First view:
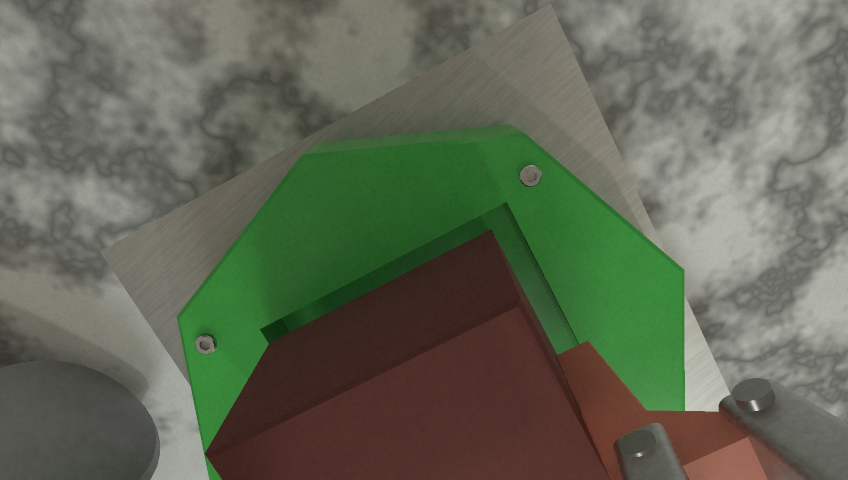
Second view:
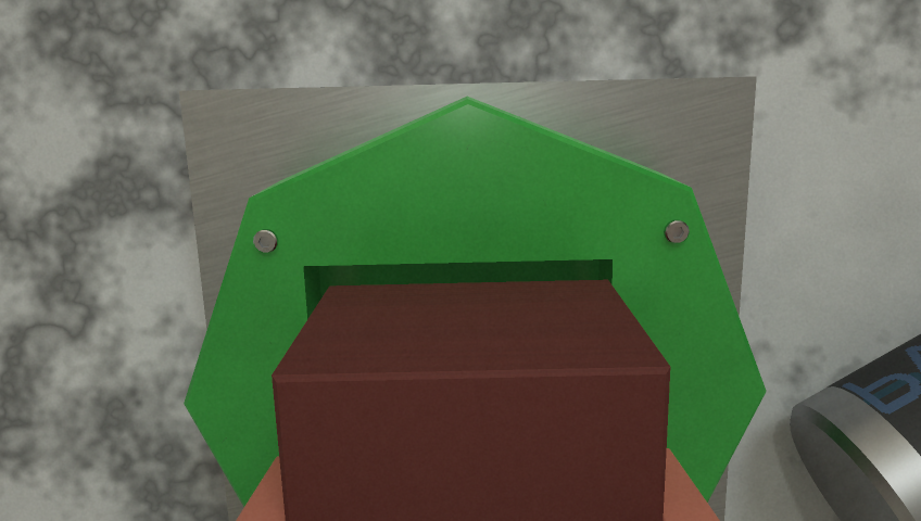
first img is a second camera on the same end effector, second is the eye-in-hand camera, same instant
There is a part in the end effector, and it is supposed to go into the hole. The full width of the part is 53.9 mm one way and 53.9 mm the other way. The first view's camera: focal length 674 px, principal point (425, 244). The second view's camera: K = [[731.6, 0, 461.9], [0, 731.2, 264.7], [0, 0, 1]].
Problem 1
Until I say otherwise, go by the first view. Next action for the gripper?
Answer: It's lined up and straight, so slide it straight in.
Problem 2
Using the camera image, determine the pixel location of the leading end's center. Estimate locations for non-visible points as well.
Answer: (437, 388)
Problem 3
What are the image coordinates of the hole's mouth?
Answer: (445, 381)
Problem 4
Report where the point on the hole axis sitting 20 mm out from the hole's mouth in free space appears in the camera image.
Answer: (448, 427)
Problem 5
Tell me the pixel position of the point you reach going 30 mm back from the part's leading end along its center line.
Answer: (439, 464)
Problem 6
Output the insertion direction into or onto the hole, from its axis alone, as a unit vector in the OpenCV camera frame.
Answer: [0.00, -0.25, 0.97]
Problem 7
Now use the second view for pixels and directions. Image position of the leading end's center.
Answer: (471, 409)
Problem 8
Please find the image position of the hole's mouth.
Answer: (461, 405)
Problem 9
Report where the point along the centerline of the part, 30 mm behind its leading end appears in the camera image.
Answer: (473, 489)
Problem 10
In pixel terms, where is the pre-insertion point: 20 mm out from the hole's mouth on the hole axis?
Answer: (461, 453)
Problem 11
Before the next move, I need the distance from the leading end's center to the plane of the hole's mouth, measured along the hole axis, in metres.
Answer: 0.002 m
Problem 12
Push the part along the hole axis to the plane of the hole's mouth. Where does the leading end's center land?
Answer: (471, 405)
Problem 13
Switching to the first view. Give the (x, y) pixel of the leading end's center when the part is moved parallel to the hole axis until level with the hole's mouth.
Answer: (437, 385)
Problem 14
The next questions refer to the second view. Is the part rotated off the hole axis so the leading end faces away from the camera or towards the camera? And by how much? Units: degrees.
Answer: 0°
